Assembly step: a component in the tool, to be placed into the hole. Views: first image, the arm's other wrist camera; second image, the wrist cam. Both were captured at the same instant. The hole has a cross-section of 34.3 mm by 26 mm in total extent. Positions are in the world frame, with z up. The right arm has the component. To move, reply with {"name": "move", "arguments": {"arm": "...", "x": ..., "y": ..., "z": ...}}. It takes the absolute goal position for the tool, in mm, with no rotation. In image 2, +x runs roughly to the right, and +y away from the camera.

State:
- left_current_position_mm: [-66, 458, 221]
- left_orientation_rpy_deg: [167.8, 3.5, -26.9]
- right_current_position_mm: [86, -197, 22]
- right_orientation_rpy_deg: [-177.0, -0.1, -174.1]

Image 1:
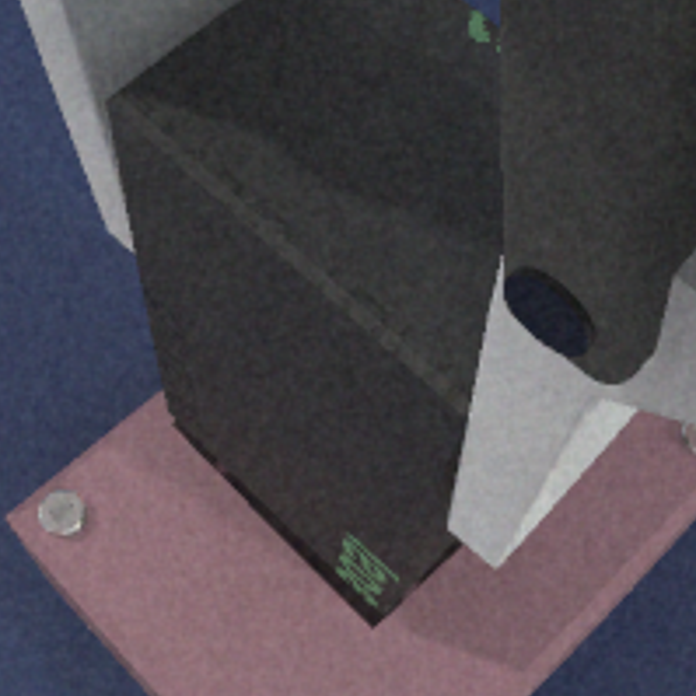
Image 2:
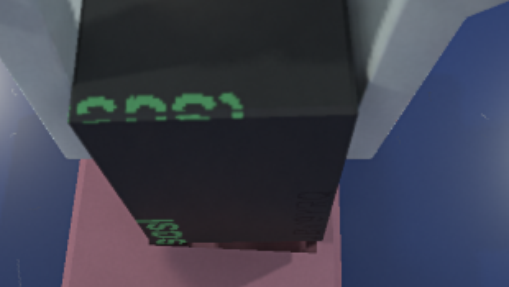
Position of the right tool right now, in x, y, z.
[86, -197, 22]
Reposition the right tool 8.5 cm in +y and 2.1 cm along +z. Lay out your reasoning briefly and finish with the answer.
Now at [86, -197, 22]
Move by [0, 85, 21]
x: 86 + 0 = 86
y: -197 + 85 = -112
z: 22 + 21 = 43
So: {"name": "move", "arguments": {"arm": "right", "x": 86, "y": -112, "z": 43}}
